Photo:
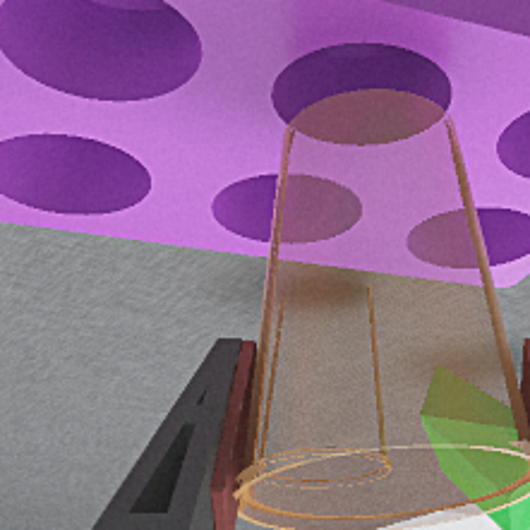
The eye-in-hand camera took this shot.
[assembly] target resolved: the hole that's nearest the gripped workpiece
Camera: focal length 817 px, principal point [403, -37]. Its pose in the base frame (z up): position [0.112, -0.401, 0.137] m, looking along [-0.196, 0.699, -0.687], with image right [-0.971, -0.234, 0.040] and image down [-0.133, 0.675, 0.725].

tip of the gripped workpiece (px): [370, 142]
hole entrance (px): [362, 98]
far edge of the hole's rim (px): [363, 145]
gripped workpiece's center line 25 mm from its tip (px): [376, 251]
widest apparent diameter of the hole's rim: 180 px
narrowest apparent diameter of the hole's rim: 103 px
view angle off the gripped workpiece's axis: 57 degrees
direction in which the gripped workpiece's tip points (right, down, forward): [-0.08, -0.70, 0.71]
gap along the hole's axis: 10.2 mm
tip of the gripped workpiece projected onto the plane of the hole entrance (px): [369, 102]
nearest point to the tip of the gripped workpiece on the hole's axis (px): [362, 138]
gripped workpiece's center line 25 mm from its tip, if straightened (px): [371, 254]
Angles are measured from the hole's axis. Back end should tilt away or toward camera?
away
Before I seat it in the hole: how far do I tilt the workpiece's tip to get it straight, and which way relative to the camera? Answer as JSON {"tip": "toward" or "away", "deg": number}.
{"tip": "toward", "deg": 2}
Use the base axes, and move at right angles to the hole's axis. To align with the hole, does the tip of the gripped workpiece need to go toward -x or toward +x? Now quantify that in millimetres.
1.9 mm +x
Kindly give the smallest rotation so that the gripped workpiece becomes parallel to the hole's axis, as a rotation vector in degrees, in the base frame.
[-3, 2, 0]
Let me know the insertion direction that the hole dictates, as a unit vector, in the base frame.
[0.00, 0.00, -1.00]
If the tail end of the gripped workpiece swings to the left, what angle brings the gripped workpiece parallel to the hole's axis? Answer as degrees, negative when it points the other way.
2
